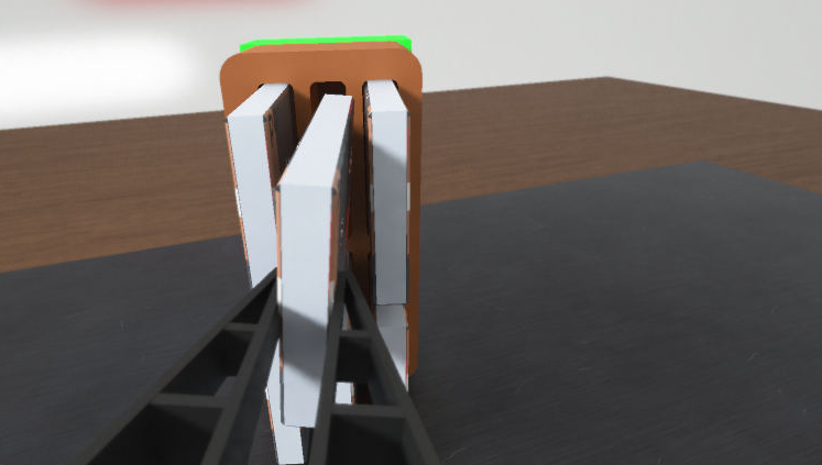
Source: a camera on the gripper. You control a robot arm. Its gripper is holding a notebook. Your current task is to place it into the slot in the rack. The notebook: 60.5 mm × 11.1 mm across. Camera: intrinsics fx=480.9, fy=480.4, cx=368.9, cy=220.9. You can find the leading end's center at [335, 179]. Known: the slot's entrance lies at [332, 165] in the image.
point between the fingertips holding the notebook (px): [313, 282]
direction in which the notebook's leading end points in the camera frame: [0.01, -0.43, 0.90]
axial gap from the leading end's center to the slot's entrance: 10.5 mm
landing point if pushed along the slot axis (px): [336, 170]
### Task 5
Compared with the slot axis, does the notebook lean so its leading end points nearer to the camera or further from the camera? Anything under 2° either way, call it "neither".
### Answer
neither
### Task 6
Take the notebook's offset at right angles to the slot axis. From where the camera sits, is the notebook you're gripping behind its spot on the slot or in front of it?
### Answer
Behind
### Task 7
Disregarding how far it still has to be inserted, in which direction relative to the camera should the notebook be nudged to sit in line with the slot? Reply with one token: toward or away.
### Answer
toward
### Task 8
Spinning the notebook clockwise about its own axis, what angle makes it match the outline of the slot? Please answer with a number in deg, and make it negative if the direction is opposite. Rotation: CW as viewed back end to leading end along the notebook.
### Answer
-5.2
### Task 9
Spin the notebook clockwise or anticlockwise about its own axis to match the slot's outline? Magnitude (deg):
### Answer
5.2° anticlockwise
